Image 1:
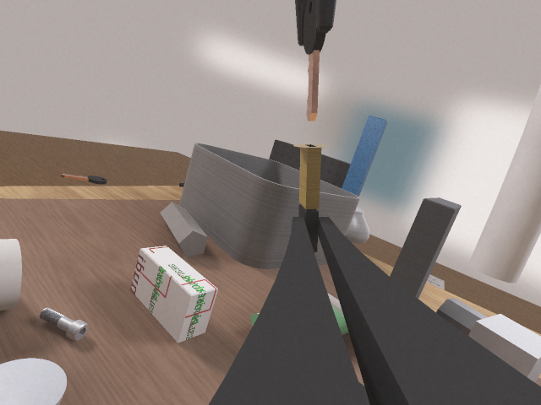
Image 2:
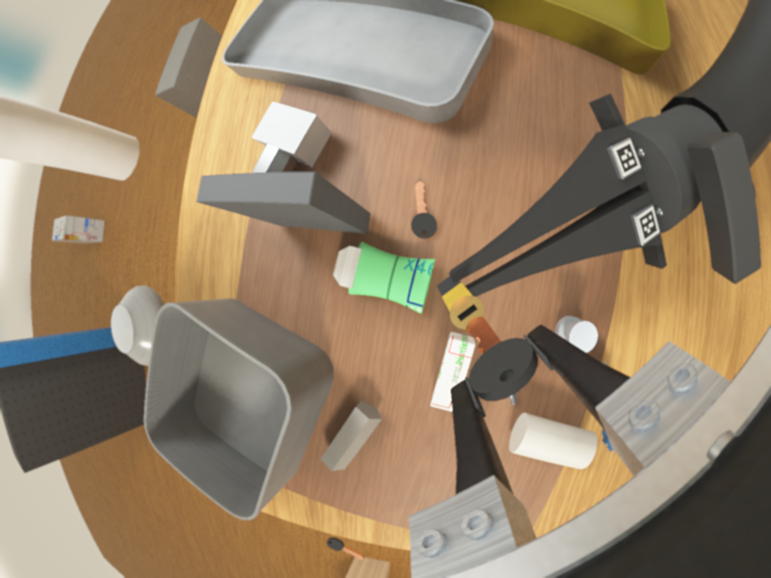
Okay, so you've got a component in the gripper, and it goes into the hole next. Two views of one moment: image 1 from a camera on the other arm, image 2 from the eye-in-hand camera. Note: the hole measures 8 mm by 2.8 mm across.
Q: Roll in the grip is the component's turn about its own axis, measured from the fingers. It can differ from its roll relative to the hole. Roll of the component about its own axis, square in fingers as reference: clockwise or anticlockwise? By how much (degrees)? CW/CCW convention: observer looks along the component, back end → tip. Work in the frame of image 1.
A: 0°
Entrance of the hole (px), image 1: (310, 145)
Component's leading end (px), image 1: (311, 121)
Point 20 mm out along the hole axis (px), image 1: (312, 92)
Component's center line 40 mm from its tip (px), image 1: (315, 3)
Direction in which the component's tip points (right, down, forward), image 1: [0.00, 0.96, 0.29]
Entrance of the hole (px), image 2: (467, 312)
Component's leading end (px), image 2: (473, 321)
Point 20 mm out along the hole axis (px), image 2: (481, 333)
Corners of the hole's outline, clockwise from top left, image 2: (456, 316), (473, 303), (477, 309), (460, 321)
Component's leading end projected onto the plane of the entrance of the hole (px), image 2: (467, 312)
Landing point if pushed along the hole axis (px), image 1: (310, 145)
